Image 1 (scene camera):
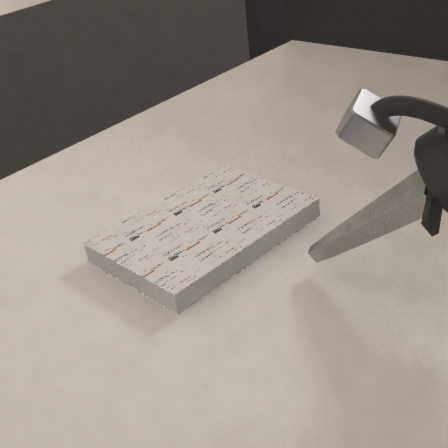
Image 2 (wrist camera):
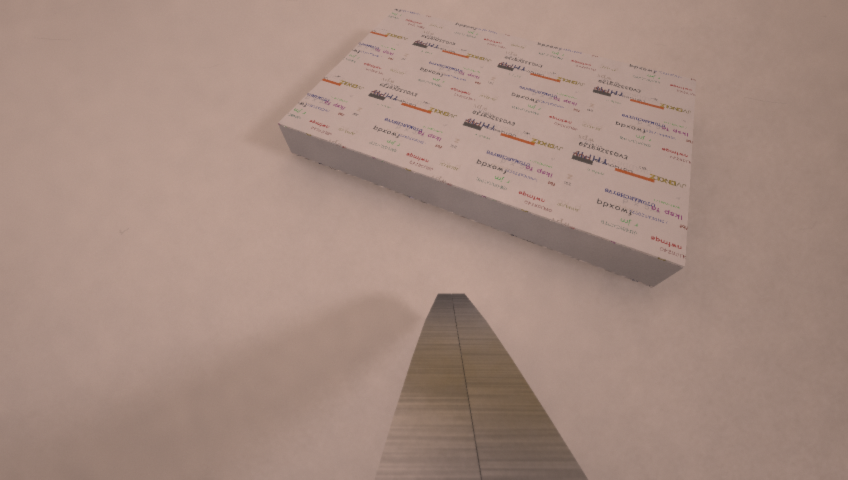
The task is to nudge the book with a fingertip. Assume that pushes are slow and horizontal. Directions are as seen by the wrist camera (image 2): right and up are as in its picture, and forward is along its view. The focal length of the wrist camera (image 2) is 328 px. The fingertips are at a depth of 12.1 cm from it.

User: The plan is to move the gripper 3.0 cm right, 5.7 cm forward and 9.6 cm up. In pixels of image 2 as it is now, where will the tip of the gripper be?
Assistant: (496, 108)

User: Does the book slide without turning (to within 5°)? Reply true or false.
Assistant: true
